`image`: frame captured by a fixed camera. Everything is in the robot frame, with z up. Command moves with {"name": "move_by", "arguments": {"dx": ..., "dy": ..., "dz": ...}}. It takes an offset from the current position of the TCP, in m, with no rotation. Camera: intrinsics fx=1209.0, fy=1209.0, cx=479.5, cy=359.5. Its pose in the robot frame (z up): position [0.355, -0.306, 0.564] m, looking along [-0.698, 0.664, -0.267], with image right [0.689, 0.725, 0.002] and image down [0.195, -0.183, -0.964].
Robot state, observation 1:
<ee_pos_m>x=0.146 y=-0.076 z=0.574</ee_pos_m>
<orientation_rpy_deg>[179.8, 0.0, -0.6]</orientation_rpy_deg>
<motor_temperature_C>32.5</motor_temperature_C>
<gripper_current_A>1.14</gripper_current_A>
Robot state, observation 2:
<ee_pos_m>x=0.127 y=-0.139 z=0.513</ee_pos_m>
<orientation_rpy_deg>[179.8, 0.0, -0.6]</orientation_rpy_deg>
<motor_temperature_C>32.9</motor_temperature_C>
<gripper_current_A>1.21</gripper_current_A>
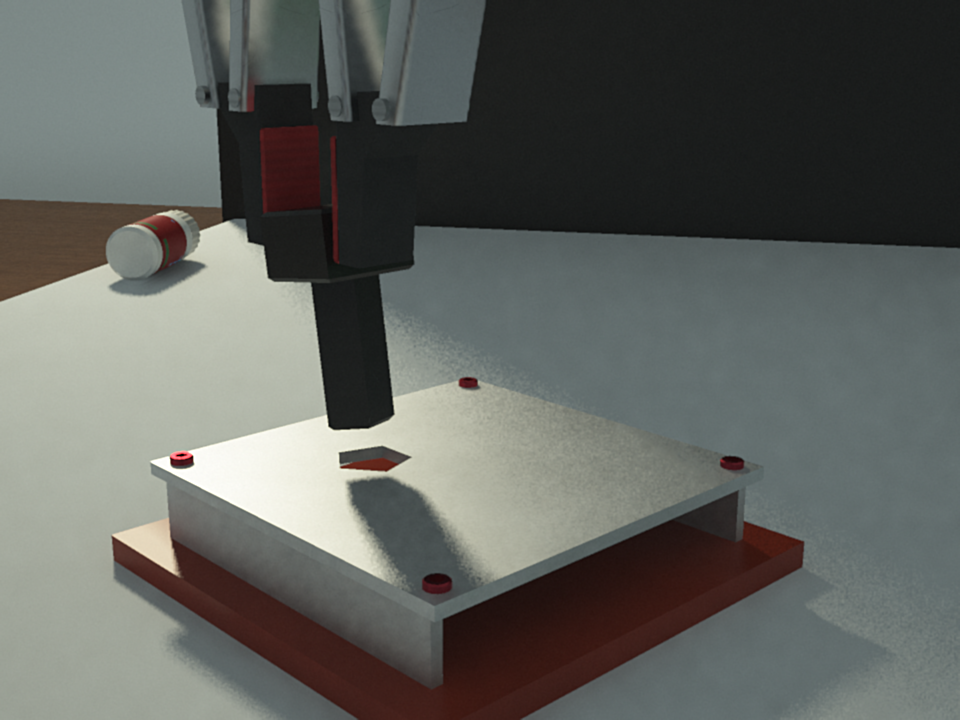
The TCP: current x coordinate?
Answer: 0.127 m

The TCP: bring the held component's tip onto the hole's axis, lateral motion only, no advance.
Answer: {"name": "move_by", "arguments": {"dx": 0.000, "dy": 0.004, "dz": 0.000}}

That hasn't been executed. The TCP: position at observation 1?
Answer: x=0.146 y=-0.076 z=0.574
